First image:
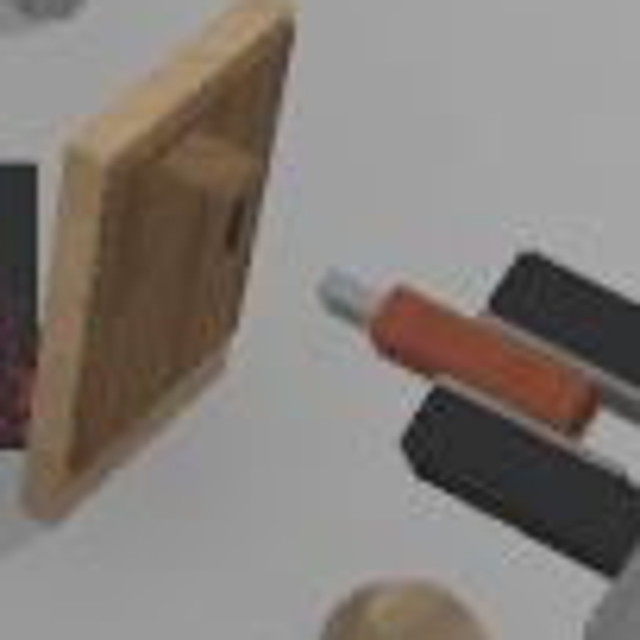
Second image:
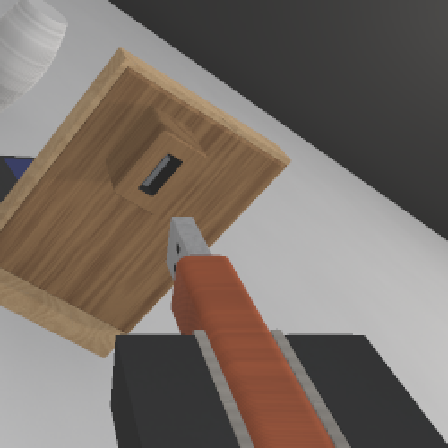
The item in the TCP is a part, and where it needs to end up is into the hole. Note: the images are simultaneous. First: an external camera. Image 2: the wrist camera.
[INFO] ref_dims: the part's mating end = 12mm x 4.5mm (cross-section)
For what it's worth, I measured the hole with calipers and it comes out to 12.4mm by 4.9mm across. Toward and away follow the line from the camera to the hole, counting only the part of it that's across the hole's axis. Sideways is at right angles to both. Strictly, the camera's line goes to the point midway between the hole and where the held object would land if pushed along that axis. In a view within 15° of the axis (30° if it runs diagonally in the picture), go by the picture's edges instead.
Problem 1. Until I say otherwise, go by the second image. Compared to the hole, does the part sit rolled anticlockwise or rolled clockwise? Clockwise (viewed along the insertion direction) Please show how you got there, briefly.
Across its tip, its midline runs from (168, 239) to (189, 239)
Matched to the hole, that would run from (170, 234) to (186, 243)
So it's rolled about 32° anticlockwise
Final answer: Anticlockwise
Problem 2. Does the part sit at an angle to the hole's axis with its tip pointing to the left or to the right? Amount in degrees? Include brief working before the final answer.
Tip at (178, 239)
30 mm back along its center line: (240, 371)
If it were straight, that would be at (233, 372)
The difference has a component of 6.7 px to the right
At about 6.39 px/mm, that's 6.7 / 6.39 = 1.0 mm
Its rear end leans asin(1.0 / 30) = 2° that way, so its tip points to the left
Final answer: 2 degrees left
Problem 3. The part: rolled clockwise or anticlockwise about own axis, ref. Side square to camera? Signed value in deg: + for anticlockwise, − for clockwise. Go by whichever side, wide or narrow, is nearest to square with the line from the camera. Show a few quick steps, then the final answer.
Across its tip, its midline runs from (168, 239) to (189, 239)
Square to the camera, that would run from (168, 243) to (188, 235)
So it's rolled about 26° clockwise
Final answer: -26
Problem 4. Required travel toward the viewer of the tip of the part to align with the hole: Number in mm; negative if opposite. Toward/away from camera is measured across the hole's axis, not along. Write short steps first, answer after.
The second image: tip at (178, 239), hole at (160, 175)
The first image: tip at (328, 289), hole at (233, 227)
Let g be the gap along the axis, d the offset away from the second image's camera, and s the offset to the right in the second image
s ≈ -1.8 mm
In the second image it looks 13.3 mm out along the axis: 0.6 g + 0.8 d + 0.01 s = 13.3
In the first image it looks 19.7 mm out along the axis: 0.93 g + 0.35 d - 0.07 s = 19.7
Solving: g = 20.6 mm, d = 1.2 mm
Final answer: +1.2
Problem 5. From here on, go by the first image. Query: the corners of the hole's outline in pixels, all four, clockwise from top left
(230, 206), (246, 193), (236, 247), (220, 261)
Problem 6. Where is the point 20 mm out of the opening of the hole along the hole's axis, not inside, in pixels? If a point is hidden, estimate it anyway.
(327, 279)
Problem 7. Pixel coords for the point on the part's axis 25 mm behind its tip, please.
(452, 351)
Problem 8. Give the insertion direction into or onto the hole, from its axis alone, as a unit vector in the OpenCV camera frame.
[-0.76, -0.52, 0.39]
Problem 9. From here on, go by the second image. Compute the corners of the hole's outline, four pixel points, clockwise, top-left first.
(167, 152), (183, 162), (152, 197), (137, 188)
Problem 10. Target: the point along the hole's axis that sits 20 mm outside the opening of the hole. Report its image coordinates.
(184, 230)
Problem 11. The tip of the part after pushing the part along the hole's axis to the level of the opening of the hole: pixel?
(154, 181)
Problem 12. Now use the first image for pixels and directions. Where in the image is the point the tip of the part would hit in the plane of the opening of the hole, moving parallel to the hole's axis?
(231, 236)
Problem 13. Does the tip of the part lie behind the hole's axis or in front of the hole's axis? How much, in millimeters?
1.5 mm behind
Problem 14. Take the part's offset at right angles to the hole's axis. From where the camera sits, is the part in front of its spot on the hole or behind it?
behind
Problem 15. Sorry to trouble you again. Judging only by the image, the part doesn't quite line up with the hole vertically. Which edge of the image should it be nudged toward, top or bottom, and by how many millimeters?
Top, 1.5 mm
